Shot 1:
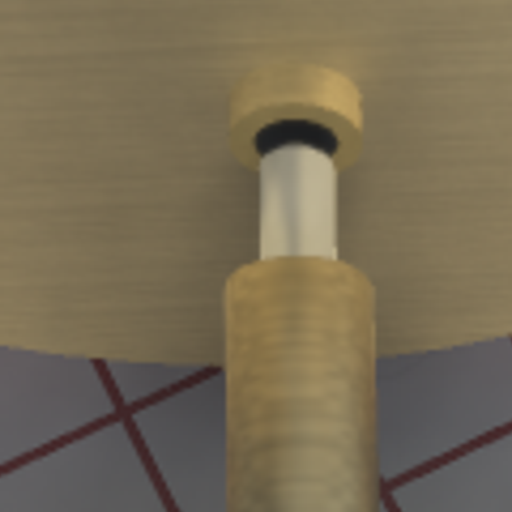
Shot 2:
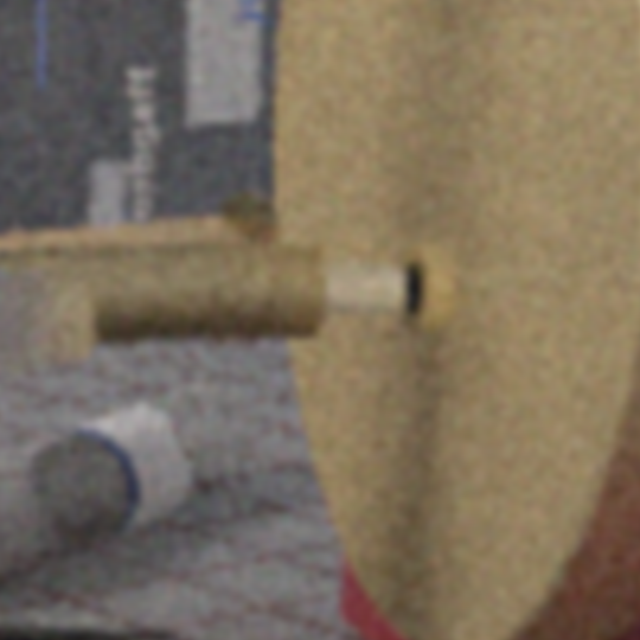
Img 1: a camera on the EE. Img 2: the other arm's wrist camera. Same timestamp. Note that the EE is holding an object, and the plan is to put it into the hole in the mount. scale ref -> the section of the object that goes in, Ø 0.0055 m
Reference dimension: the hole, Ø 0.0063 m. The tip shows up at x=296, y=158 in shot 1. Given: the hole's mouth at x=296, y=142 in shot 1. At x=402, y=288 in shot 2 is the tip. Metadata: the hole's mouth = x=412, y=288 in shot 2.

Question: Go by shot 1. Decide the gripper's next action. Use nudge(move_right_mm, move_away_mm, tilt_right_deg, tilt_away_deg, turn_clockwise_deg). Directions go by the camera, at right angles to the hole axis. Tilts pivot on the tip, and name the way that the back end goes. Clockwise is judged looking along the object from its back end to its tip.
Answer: nudge(0.0, 0.0, 0, 0, 0)
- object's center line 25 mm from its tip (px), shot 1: x=302, y=473
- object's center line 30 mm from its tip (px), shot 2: x=148, y=294
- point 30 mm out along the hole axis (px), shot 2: x=160, y=294
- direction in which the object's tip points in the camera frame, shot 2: [0.95, -0.08, 0.29]
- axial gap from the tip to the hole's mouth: 1 mm
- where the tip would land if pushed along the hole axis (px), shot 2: x=412, y=288
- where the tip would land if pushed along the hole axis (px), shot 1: x=296, y=142
